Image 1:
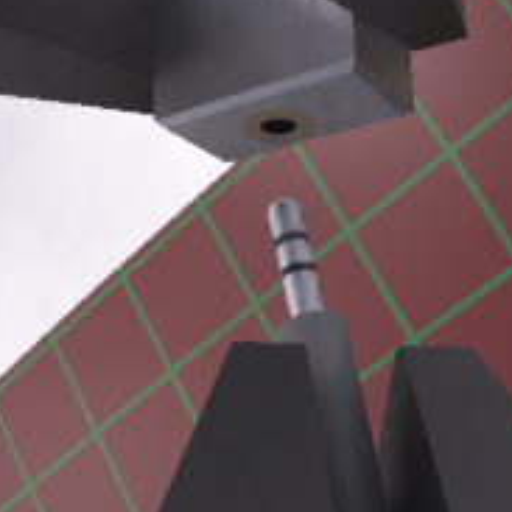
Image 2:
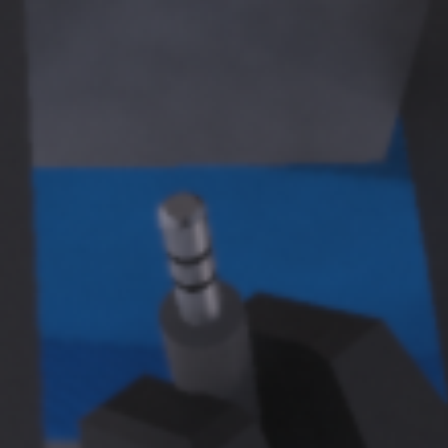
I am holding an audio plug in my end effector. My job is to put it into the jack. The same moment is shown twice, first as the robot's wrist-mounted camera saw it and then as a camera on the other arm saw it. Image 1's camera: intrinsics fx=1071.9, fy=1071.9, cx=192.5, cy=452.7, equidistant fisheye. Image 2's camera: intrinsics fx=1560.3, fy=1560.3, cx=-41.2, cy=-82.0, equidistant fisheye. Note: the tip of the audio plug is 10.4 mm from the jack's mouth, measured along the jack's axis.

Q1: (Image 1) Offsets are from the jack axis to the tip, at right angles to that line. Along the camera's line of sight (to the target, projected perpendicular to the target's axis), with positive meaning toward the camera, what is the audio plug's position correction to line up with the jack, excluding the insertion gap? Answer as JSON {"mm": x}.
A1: {"mm": -2.6}
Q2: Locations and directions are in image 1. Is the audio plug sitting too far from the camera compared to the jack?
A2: No
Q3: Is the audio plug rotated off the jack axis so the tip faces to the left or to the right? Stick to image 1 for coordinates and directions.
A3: Left
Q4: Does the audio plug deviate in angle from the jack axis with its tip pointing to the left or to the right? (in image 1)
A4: Left
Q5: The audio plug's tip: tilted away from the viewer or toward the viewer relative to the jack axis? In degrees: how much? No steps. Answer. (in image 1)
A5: 8° away
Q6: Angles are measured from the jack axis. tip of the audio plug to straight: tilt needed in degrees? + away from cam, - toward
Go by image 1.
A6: -8°
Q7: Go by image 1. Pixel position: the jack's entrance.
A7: [278, 126]
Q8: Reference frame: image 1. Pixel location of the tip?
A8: [283, 204]
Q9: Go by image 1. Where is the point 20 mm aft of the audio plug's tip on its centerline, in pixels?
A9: [323, 381]
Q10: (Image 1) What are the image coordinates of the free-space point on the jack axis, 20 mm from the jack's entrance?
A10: [281, 299]
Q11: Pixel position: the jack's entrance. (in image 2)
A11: [170, 90]
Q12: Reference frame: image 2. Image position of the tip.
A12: [181, 206]
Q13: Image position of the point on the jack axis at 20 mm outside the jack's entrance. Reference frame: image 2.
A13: [145, 260]
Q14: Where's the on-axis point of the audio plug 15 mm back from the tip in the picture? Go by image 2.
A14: [202, 318]
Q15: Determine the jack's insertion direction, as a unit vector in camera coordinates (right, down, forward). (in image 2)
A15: [0.00, -0.75, -0.66]
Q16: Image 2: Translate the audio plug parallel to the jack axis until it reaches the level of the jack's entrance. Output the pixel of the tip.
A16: [196, 112]
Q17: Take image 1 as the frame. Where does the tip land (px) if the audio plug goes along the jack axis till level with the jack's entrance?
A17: [281, 115]
